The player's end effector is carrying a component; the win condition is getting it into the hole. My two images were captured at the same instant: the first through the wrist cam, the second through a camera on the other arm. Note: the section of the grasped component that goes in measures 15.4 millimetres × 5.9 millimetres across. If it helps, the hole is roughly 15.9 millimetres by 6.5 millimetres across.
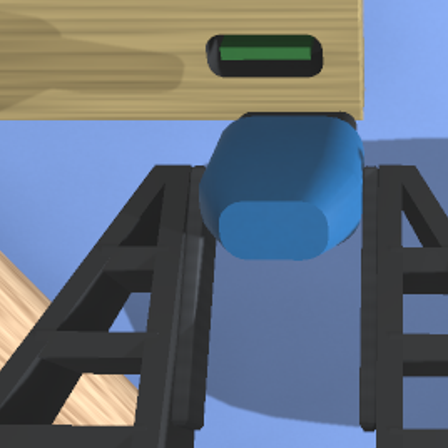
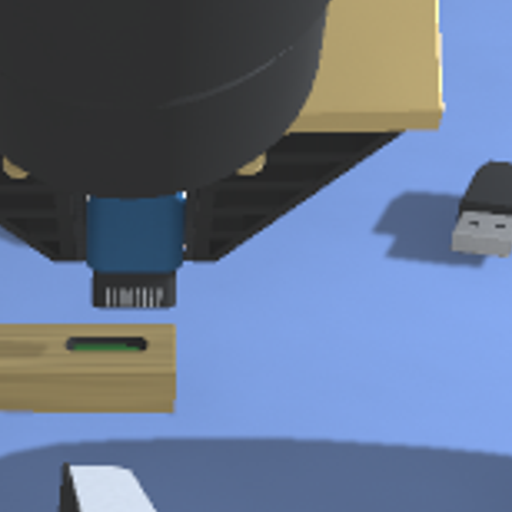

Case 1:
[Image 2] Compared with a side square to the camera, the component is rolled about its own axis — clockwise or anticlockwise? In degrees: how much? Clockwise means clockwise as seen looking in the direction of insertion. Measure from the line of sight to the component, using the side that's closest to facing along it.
Clockwise, 1°

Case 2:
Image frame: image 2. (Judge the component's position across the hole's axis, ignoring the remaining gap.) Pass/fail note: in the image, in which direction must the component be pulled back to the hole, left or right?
Left

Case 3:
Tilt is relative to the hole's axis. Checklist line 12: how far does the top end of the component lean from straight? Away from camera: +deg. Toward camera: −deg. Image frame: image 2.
9°

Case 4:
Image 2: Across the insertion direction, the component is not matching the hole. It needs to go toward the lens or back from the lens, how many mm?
Back from the lens, 5.3 mm.

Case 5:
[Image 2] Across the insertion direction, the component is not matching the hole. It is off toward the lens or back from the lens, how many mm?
Toward the lens, 5.3 mm.

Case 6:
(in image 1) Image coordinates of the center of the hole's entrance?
x=264, y=56

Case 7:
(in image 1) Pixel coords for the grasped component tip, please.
x=297, y=132

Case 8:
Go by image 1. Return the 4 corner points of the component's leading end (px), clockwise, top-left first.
x=236, y=111, x=356, y=110, x=357, y=153, x=240, y=153

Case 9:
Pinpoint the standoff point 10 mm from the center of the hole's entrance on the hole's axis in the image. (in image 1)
x=255, y=91

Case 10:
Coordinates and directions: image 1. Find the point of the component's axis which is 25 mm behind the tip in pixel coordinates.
x=274, y=227

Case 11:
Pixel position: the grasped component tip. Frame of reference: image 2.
x=133, y=303

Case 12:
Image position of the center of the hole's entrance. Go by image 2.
x=106, y=344

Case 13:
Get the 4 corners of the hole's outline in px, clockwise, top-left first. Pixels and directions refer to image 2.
x=65, y=336, x=148, y=336, x=148, y=352, x=64, y=352

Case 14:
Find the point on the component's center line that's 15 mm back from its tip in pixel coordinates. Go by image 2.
x=135, y=226

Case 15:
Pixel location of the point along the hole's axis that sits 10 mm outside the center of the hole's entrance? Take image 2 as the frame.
x=106, y=298

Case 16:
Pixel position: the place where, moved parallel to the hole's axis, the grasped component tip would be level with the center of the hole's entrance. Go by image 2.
x=132, y=357

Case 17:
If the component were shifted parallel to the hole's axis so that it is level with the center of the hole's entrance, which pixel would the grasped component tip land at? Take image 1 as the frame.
x=304, y=90
